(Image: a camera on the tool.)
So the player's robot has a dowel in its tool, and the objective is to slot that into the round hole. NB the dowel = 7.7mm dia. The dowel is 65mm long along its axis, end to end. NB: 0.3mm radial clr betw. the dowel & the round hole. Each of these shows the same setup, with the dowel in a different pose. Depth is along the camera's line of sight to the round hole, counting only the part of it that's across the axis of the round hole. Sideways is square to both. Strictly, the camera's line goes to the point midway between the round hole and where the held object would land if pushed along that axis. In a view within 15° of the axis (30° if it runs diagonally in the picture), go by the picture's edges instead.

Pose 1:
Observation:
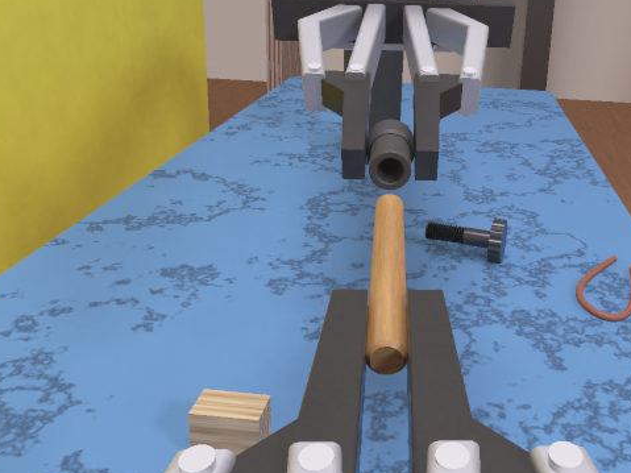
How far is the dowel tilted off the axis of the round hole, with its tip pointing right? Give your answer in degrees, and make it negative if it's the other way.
0.0
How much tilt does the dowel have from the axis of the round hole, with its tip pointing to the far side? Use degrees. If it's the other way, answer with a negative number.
0.0
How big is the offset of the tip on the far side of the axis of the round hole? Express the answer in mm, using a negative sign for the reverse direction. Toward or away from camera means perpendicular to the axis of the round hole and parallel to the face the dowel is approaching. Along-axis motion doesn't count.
0
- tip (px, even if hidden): [389, 205]
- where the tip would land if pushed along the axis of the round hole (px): [390, 171]
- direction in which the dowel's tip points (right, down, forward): [-0.05, -0.34, 0.94]

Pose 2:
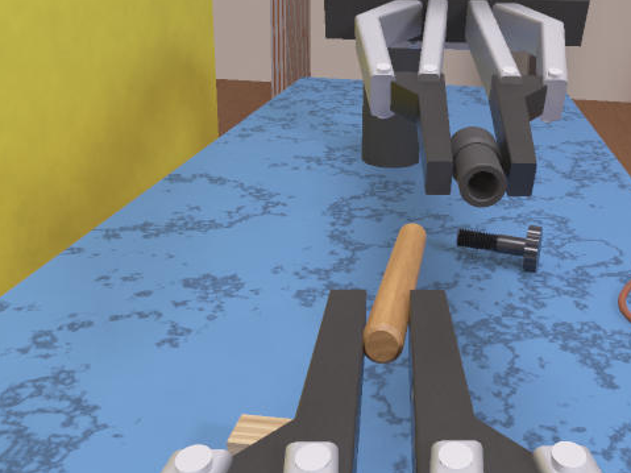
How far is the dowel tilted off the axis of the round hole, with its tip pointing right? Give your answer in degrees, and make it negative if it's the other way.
+4.4
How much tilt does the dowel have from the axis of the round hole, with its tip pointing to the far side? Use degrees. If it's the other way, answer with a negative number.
+11.1
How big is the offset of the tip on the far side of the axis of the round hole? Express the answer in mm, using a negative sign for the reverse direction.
+11
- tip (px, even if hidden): [412, 235]
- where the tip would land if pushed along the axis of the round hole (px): [412, 234]
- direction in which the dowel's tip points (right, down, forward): [0.05, -0.17, 0.98]

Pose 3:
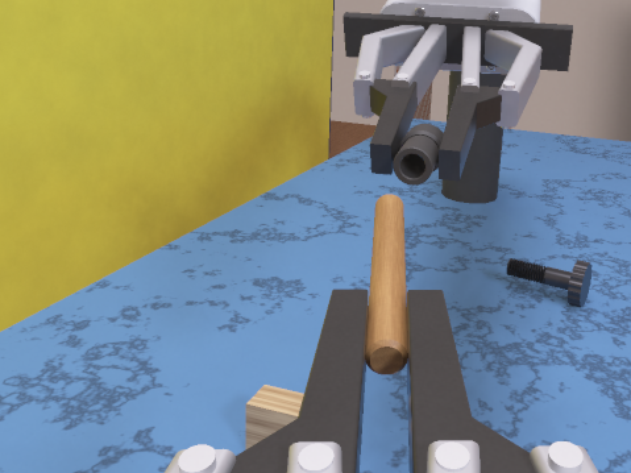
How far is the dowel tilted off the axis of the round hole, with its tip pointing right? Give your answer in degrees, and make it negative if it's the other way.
-12.2
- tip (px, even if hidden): [389, 205]
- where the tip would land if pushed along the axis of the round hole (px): [413, 166]
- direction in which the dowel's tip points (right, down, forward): [-0.05, -0.34, 0.94]

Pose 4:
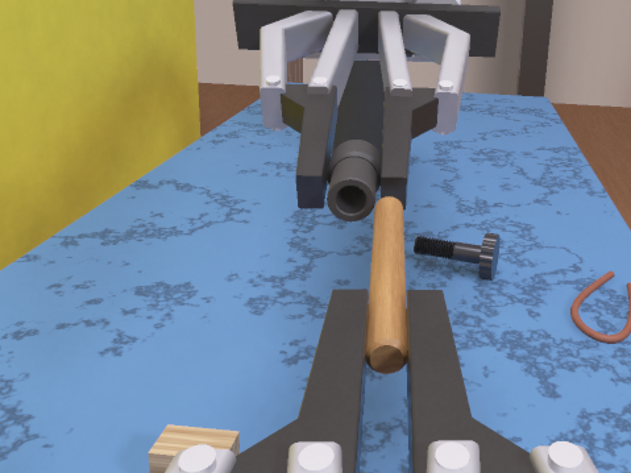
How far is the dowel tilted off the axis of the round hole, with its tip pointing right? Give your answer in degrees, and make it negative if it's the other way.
0.0
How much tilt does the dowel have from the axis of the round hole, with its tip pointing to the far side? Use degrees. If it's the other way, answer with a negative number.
+0.5
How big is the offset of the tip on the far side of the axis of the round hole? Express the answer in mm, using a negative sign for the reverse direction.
+1
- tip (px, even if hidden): [388, 208]
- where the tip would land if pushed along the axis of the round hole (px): [388, 207]
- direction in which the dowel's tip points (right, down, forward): [-0.06, -0.33, 0.94]

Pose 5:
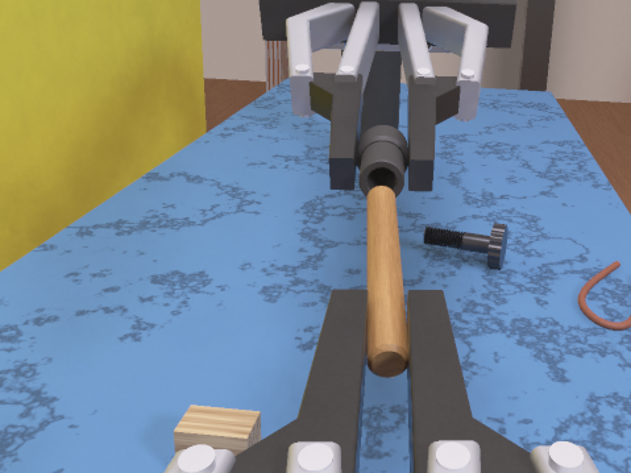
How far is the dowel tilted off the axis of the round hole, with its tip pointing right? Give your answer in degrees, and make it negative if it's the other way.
-2.4
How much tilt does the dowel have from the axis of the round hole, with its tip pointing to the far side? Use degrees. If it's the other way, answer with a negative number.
-2.8
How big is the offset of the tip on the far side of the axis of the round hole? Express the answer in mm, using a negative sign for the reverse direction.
0
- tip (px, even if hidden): [381, 197]
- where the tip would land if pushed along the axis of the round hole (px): [381, 182]
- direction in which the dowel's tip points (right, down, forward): [-0.09, -0.39, 0.92]

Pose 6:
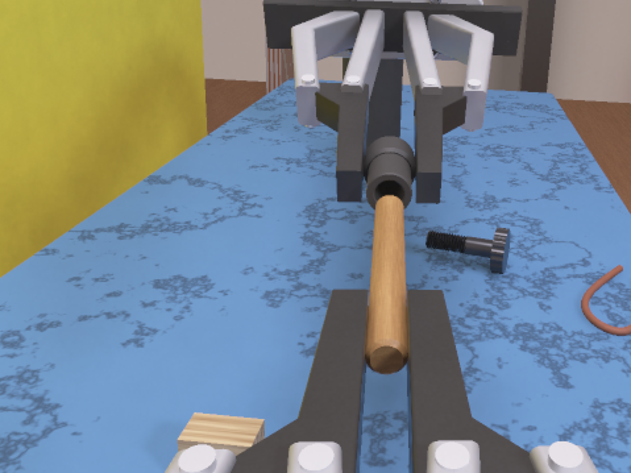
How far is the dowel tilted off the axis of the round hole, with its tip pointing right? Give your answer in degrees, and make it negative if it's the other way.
0.0
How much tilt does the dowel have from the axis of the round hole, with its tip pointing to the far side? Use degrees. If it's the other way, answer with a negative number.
+0.5
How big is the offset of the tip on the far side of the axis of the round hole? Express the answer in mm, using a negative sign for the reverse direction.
0
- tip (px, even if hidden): [389, 207]
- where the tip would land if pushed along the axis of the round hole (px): [389, 194]
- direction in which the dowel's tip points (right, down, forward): [-0.05, -0.33, 0.94]

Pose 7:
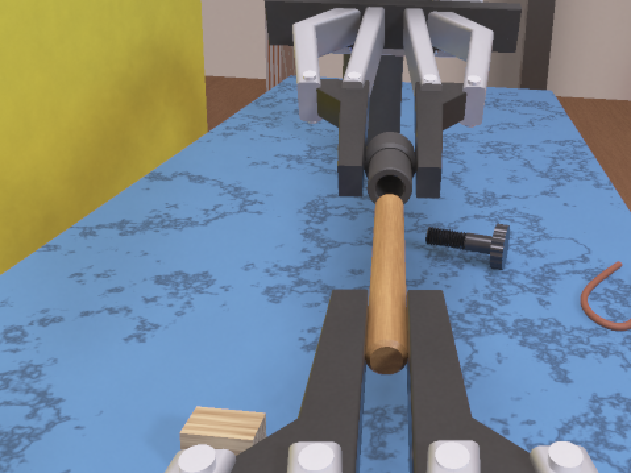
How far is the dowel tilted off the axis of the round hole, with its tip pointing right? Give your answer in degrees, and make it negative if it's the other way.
0.0
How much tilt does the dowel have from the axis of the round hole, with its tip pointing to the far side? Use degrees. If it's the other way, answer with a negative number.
+0.2
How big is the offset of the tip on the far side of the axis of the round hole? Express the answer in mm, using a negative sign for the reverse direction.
0
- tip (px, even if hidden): [389, 205]
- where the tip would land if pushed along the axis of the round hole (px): [389, 189]
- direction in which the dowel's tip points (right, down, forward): [-0.05, -0.34, 0.94]

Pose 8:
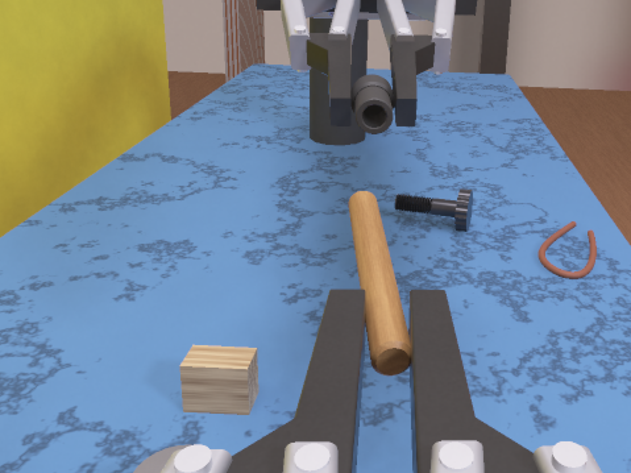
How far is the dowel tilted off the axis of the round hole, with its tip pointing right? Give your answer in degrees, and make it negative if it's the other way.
-3.6
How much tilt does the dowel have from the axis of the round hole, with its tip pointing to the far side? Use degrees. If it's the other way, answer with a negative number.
-0.9
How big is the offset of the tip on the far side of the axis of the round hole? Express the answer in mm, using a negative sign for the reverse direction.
+6
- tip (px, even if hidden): [362, 202]
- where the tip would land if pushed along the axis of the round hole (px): [359, 134]
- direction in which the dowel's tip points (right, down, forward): [-0.18, -0.36, 0.91]
